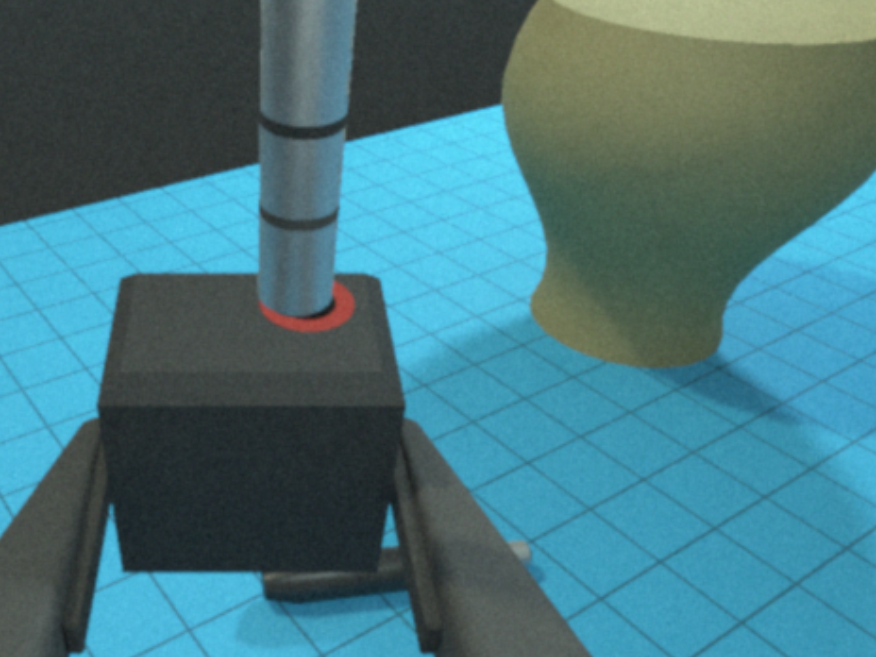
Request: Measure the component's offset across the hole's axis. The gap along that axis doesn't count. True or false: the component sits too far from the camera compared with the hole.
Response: False

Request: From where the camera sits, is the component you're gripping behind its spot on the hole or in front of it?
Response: In front

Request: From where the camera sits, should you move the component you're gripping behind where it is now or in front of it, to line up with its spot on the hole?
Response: Behind

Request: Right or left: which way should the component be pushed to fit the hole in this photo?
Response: It should be pushed to the right.

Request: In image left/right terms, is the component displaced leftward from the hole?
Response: Yes
